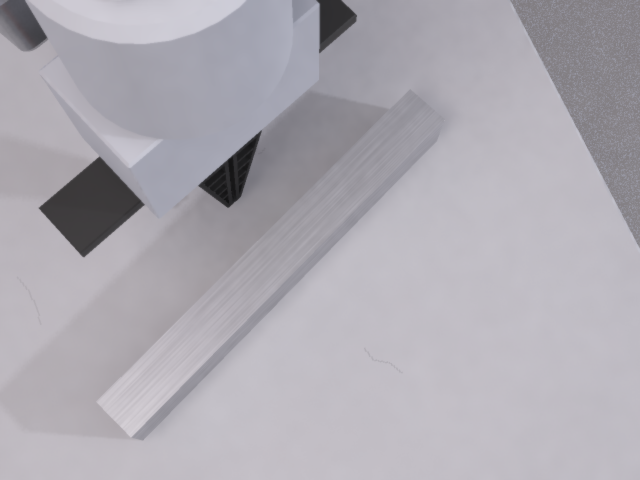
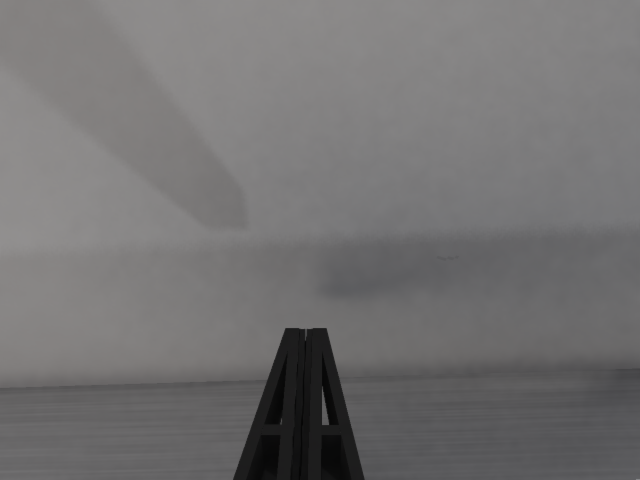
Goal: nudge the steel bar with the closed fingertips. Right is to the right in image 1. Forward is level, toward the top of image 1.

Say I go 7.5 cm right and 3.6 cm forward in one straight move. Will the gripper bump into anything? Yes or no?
Yes
